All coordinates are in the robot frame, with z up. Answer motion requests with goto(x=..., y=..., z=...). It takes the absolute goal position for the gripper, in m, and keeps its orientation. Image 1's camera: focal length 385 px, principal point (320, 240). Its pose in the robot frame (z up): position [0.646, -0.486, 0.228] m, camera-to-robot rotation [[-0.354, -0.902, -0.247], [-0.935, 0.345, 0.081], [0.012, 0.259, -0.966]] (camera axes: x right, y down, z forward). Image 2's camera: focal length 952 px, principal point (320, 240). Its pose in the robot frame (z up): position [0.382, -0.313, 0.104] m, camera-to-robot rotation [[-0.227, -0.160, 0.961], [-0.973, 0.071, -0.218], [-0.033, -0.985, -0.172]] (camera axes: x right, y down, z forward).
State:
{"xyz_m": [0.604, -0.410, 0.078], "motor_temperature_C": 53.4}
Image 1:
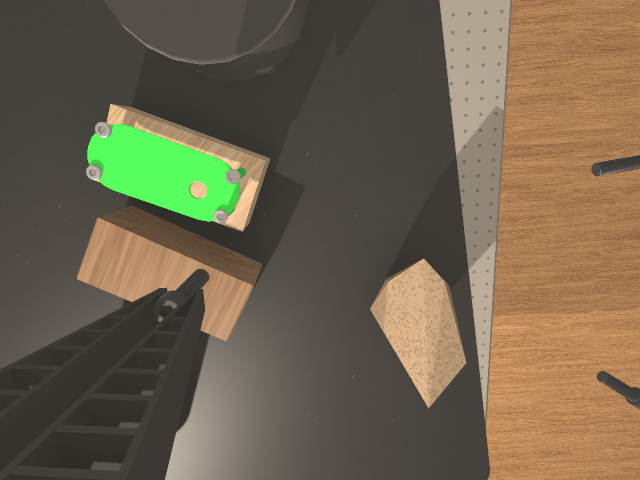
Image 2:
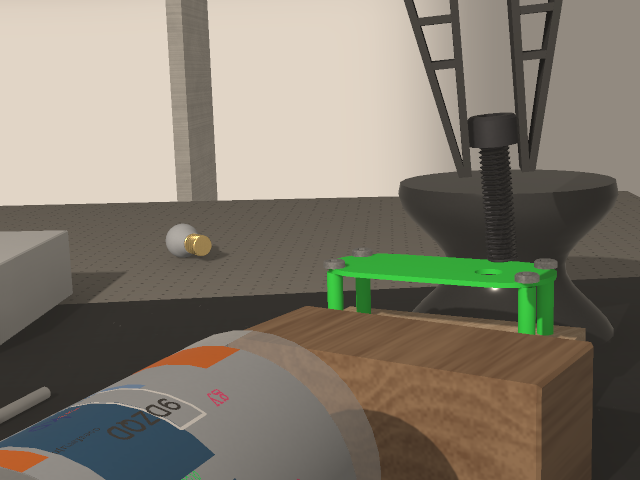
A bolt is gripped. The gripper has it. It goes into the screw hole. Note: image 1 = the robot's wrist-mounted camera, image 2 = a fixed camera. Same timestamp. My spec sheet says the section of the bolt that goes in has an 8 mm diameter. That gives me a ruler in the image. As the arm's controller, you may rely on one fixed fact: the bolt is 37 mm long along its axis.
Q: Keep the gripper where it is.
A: goto(x=0.604, y=-0.410, z=0.078)
